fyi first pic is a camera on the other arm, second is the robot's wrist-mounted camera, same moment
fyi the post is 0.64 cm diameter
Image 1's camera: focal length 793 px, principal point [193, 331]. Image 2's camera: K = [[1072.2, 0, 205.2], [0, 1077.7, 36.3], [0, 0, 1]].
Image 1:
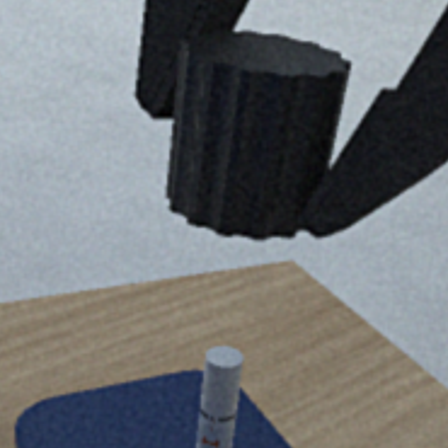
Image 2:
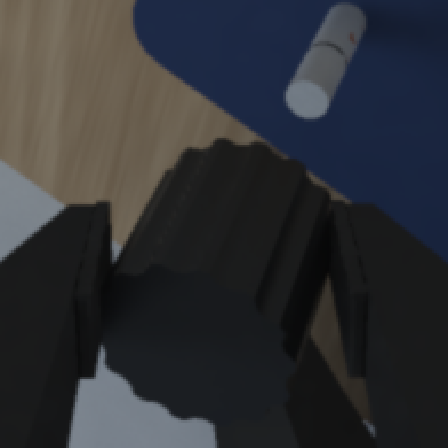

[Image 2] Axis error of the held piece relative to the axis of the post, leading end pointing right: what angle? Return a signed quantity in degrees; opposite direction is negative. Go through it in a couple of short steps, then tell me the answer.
Leading end at [248, 215]
20 mm back along its center line: [198, 330]
If it were straight, that would be at [190, 328]
The difference has a component of 7.7 px right
At about 9.23 px/mm, that's 7.7 / 9.23 = 0.8 mm
Its back end leans asin(0.8 / 20) = 2° that way, so its leading end points left
Answer: -2
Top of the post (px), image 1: [224, 356]
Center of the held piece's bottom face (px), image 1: [242, 205]
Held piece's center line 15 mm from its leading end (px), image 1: [257, 107]
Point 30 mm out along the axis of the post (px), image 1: [244, 188]
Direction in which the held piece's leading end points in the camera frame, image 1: [-0.11, 0.83, 0.54]
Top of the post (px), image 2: [306, 99]
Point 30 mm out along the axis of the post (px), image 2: [240, 229]
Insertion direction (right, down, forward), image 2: [0.34, -0.48, 0.81]
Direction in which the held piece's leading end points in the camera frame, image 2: [0.30, -0.49, 0.82]
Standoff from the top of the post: 27.2 mm
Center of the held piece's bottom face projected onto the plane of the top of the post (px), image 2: [306, 99]
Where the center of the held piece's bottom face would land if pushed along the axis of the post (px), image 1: [224, 356]
